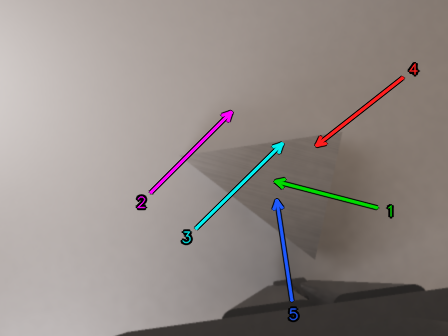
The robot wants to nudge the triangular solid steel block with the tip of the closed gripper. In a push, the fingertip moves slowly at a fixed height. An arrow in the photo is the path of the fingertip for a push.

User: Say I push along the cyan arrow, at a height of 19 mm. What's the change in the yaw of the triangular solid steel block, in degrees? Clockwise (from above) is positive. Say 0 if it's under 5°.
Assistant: 58
